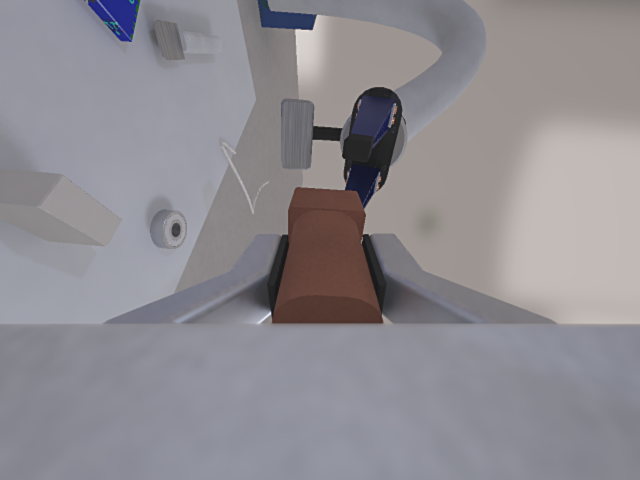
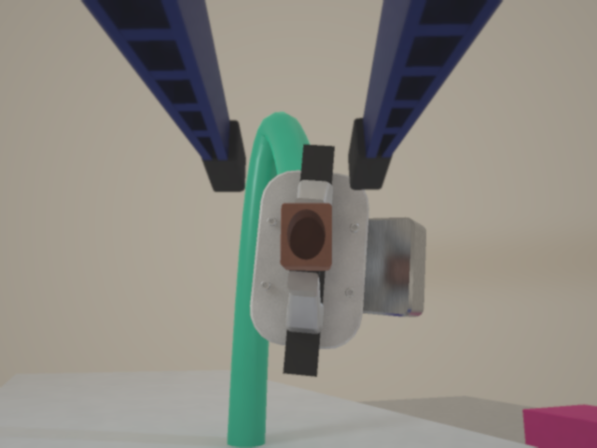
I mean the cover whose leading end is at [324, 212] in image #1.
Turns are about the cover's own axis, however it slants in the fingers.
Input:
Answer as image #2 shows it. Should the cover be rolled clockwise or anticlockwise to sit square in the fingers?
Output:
Clockwise

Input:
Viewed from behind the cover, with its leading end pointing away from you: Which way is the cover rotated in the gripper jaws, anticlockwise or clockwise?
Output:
Clockwise

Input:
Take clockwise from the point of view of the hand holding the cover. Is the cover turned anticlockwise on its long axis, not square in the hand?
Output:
No
